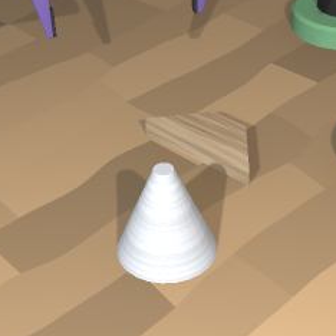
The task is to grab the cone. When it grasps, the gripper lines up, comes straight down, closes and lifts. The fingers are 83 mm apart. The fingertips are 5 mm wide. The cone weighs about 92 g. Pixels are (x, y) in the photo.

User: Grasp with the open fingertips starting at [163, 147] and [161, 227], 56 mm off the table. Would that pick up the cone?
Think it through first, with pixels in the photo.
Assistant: Way in: clear.
The fingers overlap it by 11 mm from their tips.
Width at the pads: 21 mm
Once gripped, the pads press on it about 20° from head-on.
Weight: about 92 g
Center of mass: [166, 225], 1 mm horizontally from the middle of where it's gripped
The pads can hold that.
Answer: Yes
